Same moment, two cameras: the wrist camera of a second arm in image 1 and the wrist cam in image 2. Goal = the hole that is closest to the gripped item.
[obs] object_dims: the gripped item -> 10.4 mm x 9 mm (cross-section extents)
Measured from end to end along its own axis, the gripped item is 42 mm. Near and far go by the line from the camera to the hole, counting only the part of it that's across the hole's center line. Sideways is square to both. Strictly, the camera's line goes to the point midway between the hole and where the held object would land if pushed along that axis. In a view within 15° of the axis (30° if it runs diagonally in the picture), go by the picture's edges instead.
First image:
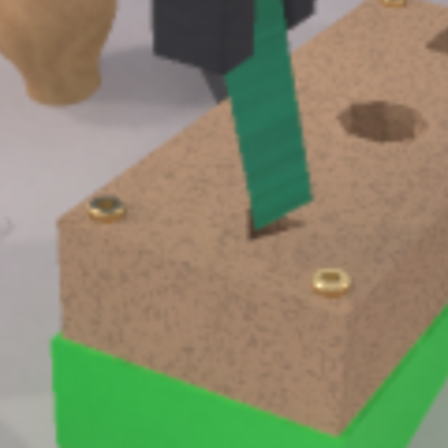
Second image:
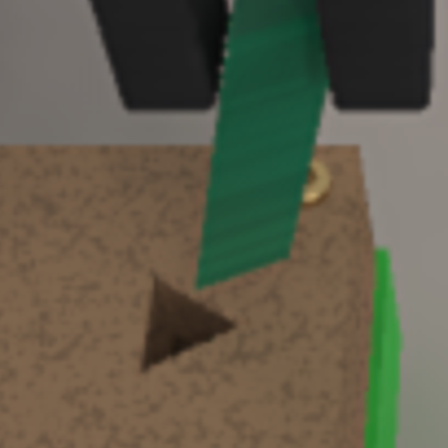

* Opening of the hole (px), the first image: (269, 220)
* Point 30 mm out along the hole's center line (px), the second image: (114, 146)
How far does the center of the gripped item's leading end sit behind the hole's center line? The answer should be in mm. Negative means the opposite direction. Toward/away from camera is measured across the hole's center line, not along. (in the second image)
+1
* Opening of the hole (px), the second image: (177, 321)
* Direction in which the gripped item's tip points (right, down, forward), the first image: [0.06, 0.74, 0.67]
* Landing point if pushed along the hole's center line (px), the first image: (272, 245)
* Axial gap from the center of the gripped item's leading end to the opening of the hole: 7 mm
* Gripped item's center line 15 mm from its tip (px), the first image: (260, 128)
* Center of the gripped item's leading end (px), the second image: (230, 249)
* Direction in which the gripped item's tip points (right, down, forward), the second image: [-0.24, 0.54, 0.81]
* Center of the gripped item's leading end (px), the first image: (274, 205)
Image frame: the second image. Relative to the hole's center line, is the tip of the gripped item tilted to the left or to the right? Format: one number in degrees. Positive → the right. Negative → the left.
-12
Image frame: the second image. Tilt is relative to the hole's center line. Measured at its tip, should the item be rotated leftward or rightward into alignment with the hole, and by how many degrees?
Rightward, 12°
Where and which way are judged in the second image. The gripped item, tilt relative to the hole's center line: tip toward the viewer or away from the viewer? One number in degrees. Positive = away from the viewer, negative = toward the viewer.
+8
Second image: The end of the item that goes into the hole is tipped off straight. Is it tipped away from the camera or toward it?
away
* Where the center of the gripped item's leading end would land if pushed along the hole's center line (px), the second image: (241, 288)
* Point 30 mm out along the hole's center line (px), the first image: (276, 48)
